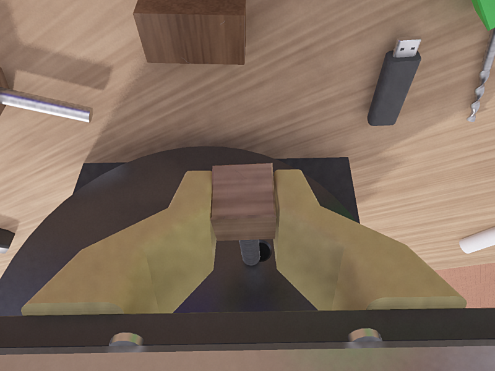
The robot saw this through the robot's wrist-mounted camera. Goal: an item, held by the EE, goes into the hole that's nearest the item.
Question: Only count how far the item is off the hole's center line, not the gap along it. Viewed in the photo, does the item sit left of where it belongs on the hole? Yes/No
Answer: Yes
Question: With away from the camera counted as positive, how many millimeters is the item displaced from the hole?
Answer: -2.6 mm
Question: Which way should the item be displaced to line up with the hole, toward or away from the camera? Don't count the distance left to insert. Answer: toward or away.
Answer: away
